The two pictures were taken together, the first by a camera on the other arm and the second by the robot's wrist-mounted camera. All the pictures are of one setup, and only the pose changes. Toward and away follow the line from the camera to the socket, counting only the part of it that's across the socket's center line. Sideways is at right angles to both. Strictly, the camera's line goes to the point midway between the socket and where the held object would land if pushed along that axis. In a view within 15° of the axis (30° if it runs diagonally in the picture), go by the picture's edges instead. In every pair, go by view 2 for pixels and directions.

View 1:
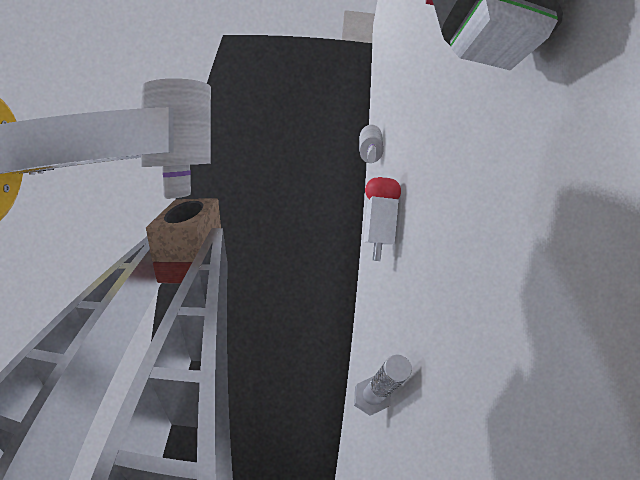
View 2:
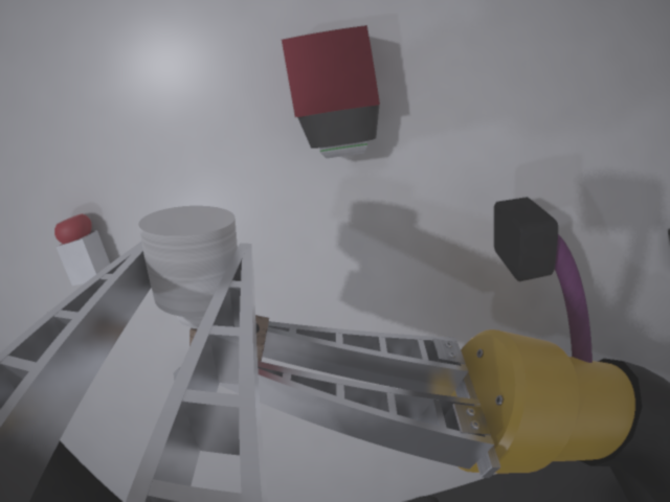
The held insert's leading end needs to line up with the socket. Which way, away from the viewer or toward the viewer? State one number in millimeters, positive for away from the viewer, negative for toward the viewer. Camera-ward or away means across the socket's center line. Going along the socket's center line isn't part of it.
4.2
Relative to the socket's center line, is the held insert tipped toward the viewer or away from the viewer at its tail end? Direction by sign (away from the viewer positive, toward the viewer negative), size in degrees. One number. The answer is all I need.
3
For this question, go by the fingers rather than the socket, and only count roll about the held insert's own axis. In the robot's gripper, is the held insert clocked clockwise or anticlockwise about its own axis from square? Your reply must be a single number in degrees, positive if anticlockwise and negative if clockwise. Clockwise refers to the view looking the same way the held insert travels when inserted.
0

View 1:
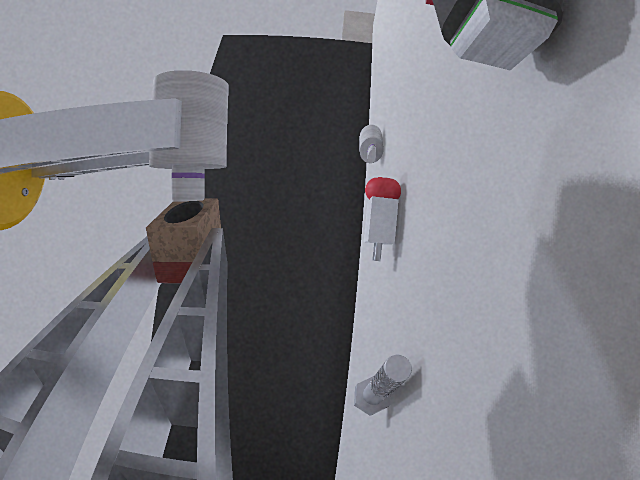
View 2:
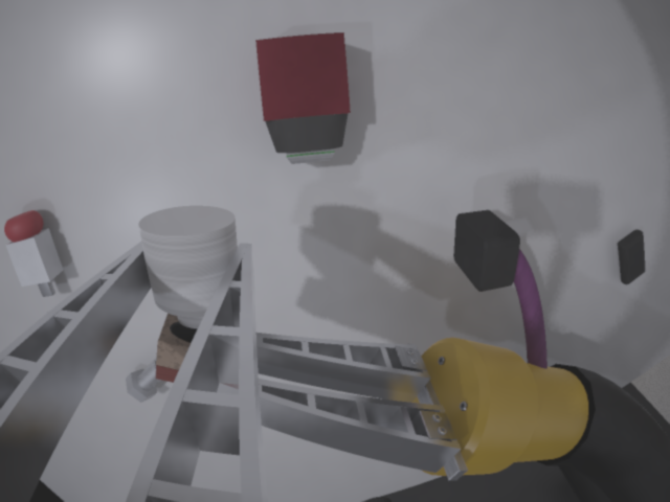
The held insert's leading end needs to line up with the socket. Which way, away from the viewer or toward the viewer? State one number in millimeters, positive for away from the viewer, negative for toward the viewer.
-2.6
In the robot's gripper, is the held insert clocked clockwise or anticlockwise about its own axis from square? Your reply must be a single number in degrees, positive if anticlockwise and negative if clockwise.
0

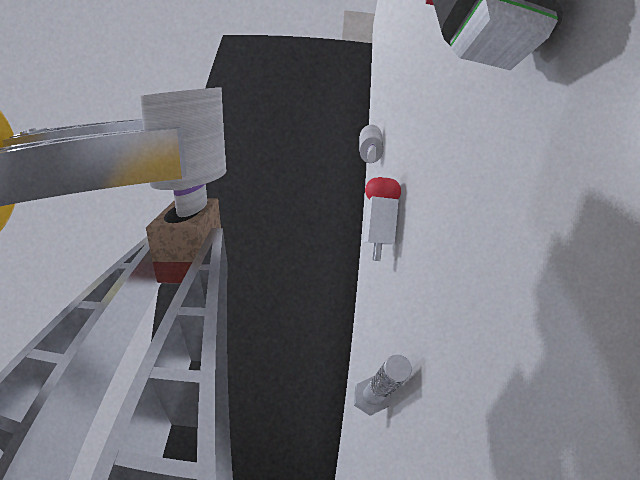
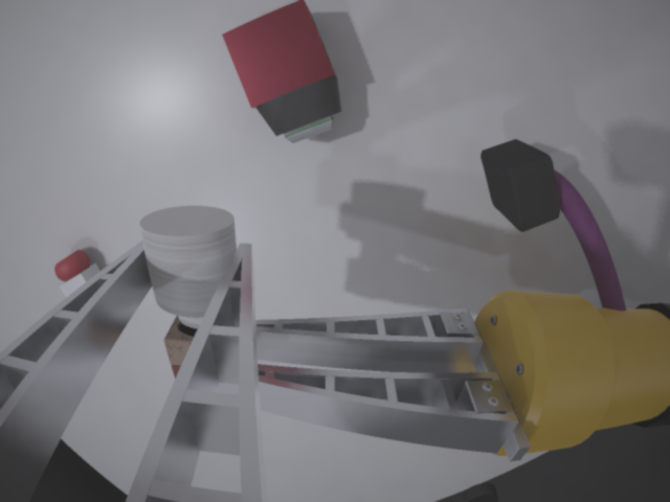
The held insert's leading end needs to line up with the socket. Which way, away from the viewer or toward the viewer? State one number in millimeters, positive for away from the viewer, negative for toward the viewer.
-3.6
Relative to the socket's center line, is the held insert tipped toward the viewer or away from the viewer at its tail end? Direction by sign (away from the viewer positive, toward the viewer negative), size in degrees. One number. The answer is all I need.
0
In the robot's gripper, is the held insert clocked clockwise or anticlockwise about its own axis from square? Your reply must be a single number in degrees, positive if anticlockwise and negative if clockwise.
-8

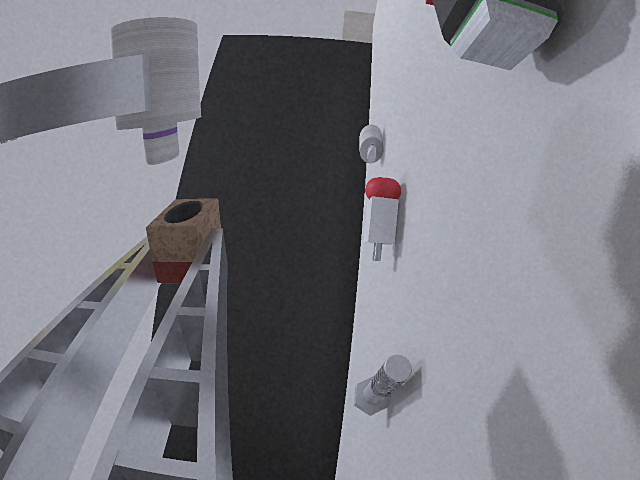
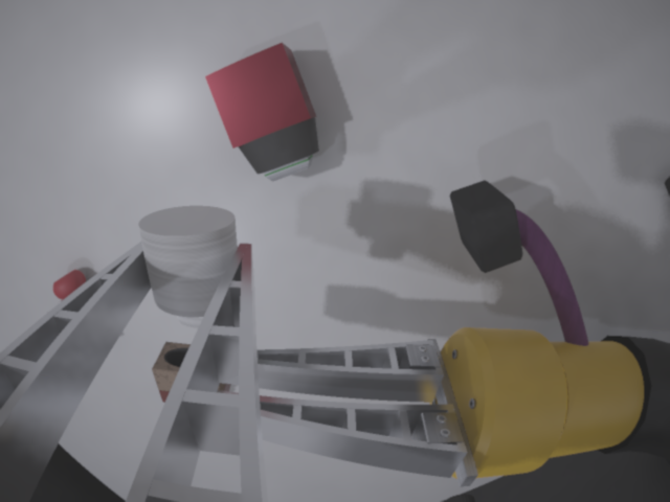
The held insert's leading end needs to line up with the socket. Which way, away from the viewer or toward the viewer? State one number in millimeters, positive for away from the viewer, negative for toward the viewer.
5.5
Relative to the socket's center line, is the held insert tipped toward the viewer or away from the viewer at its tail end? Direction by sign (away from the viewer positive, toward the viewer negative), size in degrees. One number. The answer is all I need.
0
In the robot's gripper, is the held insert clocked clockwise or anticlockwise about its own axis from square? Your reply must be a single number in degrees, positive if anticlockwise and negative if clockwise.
0

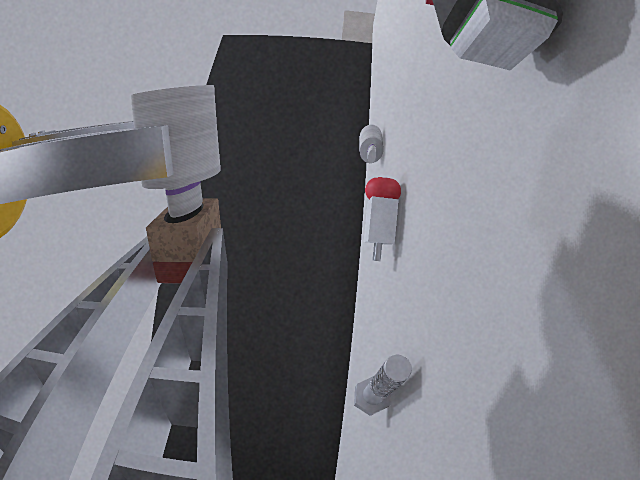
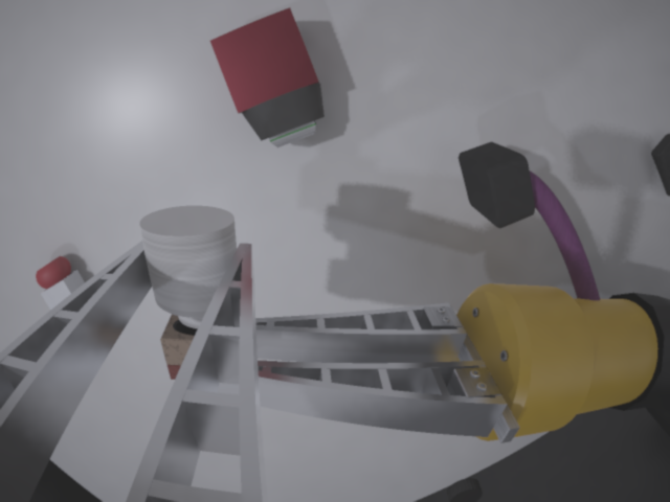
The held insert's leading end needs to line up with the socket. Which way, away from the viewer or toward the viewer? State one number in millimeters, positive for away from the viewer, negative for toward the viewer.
-1.1
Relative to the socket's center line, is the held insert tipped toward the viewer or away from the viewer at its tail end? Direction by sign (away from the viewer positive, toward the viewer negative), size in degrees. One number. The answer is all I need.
-1
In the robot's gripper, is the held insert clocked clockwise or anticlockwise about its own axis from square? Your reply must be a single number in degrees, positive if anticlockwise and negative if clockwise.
-7

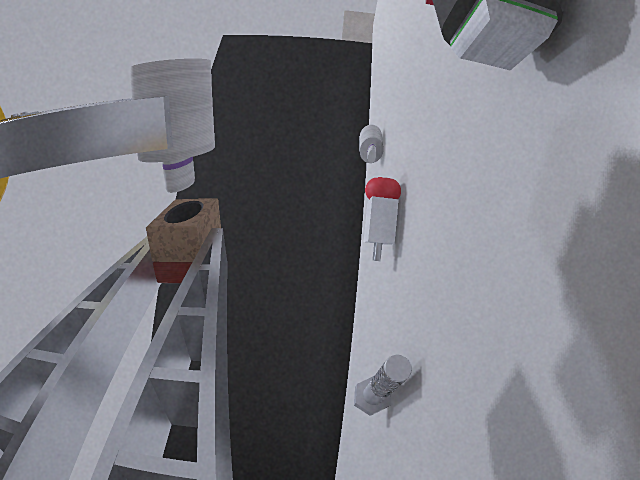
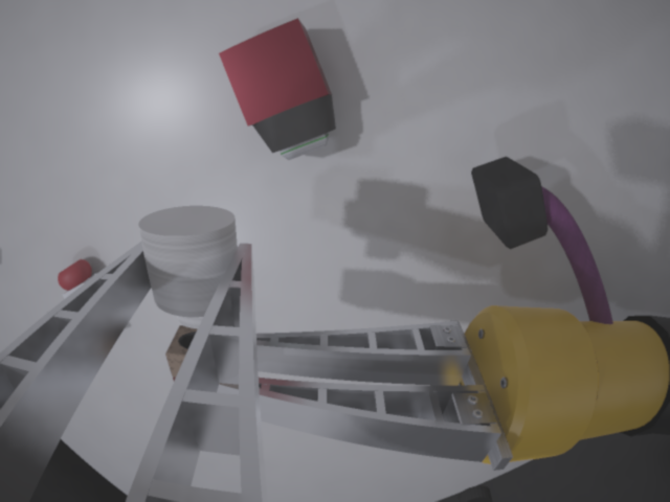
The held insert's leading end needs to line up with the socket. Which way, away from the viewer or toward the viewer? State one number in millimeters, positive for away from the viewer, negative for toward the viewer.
0.0
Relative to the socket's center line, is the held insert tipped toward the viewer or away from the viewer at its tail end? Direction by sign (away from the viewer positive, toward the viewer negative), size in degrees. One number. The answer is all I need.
0
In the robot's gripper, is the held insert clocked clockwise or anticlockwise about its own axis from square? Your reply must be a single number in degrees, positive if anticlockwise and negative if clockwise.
0
